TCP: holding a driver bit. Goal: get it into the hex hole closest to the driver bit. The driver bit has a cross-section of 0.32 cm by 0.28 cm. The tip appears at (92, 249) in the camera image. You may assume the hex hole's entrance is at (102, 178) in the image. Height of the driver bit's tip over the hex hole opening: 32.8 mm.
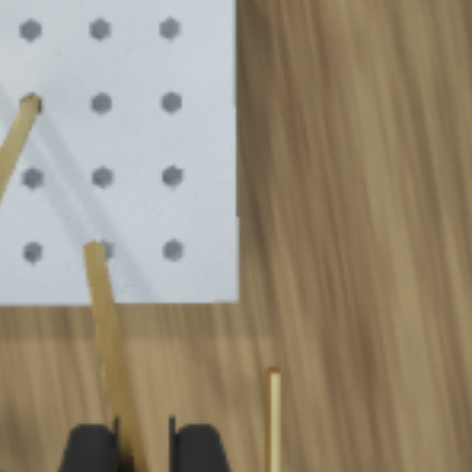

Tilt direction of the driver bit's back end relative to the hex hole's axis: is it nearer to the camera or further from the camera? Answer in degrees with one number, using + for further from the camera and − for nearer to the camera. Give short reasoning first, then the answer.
Tip at (92, 249)
30 mm back along its center line: (122, 411)
If it were straight, that would be at (78, 356)
The difference has a component of 54.0 px further from the camera
At about 9.11 px/mm, that's 54.0 / 9.11 = 5.9 mm
Its back end leans asin(5.9 / 30) = 11° that way, so its tip points nearer to the camera
So: +11
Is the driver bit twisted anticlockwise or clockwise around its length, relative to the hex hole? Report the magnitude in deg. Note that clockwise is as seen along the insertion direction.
Can't tell exactly from this view: somewhere between 14° clockwise and 26° anticlockwise. I'd look again from closer, or from another side.
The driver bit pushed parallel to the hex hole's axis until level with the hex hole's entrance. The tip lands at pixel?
(102, 175)
